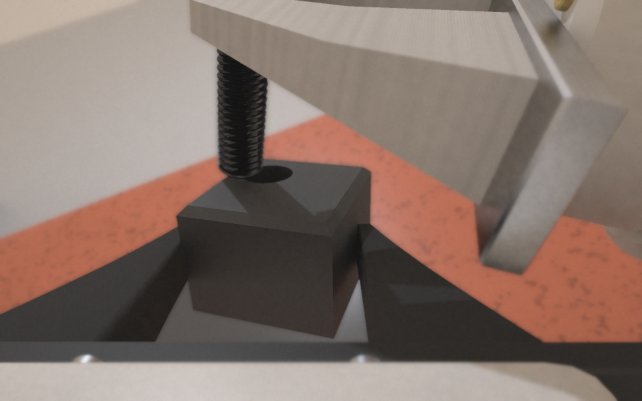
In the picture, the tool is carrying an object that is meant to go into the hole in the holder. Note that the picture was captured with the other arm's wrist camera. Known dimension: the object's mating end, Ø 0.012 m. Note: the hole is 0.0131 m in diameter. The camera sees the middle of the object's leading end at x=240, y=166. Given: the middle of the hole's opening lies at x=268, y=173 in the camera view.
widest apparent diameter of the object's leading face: 44 px
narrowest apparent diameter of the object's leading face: 25 px
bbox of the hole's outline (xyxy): [242, 165, 292, 183]
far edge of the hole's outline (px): x=266, y=165
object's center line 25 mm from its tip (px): x=242, y=77
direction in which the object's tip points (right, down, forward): [-0.14, 0.77, 0.62]
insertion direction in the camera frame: [0.03, 0.91, 0.41]
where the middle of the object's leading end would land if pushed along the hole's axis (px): x=240, y=172
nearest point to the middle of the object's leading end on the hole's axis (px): x=267, y=167
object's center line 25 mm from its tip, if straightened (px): x=229, y=68
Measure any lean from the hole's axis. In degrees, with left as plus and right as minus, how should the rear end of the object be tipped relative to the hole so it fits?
+6.9°
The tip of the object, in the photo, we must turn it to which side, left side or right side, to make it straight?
right
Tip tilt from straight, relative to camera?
15.9° away from the camera.
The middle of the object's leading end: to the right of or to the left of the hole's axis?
left
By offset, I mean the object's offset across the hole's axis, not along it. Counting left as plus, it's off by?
7.0 mm
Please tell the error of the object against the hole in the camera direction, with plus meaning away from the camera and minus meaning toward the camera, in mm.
+2.5 mm
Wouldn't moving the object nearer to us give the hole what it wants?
Yes
